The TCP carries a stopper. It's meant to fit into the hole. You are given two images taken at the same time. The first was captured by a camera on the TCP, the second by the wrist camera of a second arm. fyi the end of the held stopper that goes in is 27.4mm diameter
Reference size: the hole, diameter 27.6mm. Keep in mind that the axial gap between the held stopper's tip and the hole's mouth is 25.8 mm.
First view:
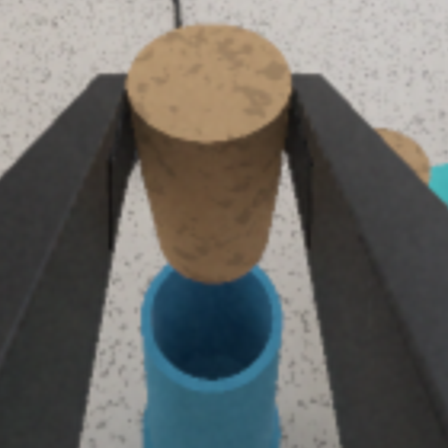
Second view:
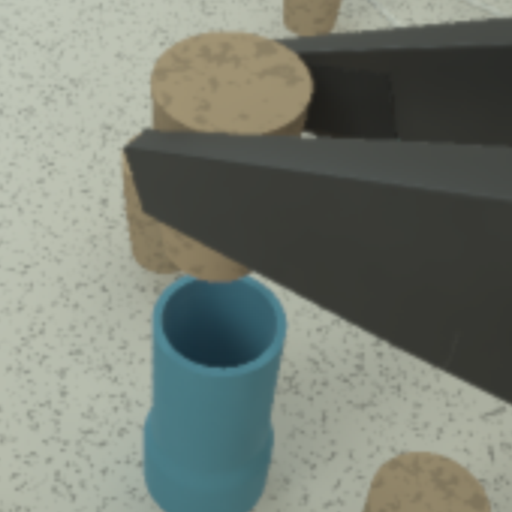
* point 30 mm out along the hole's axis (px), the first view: [212, 228]
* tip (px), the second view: [216, 239]
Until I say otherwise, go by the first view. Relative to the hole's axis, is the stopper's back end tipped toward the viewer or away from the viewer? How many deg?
toward, 1 deg
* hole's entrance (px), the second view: [219, 320]
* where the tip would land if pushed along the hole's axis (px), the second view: [210, 313]
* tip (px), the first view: [213, 228]
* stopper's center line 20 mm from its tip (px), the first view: [211, 165]
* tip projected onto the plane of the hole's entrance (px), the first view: [213, 300]
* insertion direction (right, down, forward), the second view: [-0.01, 0.62, 0.78]
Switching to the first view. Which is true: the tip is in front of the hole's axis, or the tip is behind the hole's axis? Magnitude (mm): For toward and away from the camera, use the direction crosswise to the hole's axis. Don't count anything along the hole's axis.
behind, 3 mm
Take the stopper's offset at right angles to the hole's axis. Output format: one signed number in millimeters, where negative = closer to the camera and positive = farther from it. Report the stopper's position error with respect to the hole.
3
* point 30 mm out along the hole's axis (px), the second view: [227, 233]
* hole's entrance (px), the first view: [211, 313]
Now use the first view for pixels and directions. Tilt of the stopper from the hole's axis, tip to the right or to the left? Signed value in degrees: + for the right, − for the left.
1
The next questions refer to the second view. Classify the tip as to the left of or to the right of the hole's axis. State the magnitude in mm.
left, 2 mm
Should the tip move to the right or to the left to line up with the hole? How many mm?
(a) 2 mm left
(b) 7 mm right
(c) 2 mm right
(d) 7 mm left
c
